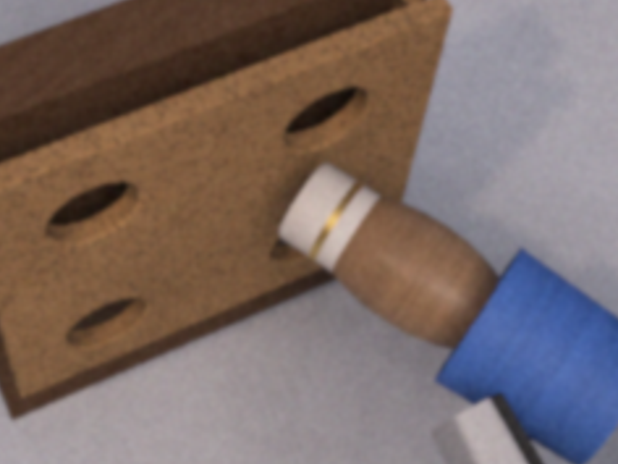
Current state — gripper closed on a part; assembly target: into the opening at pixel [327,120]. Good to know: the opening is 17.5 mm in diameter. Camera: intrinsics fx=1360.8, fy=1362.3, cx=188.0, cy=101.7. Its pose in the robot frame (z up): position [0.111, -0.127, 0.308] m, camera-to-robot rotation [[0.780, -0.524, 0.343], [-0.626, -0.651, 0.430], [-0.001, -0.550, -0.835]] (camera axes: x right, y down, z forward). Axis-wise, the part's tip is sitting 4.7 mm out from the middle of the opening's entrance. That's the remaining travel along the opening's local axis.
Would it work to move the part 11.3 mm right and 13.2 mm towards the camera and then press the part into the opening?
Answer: No. Tilt the part's tail end 25.8° left and 17.3° towards the camera, pivoting on its tip. Then make that move, and push it straight in.

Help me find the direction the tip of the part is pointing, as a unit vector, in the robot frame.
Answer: [-0.28, 0.95, 0.11]

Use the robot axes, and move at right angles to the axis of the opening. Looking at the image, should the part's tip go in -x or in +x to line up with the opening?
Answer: +x

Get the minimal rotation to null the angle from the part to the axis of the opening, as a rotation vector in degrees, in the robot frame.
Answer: [-6, 2, -30]

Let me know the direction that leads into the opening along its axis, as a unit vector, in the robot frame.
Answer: [0.24, 0.97, 0.00]
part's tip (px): (302, 198)
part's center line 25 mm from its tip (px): (415, 273)
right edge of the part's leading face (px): (325, 163)
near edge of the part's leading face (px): (302, 189)
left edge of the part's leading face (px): (279, 233)
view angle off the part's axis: 83.3°
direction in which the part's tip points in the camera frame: [-0.82, -0.53, 0.22]
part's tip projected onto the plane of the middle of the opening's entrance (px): (290, 178)
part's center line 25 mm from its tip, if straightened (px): (367, 309)
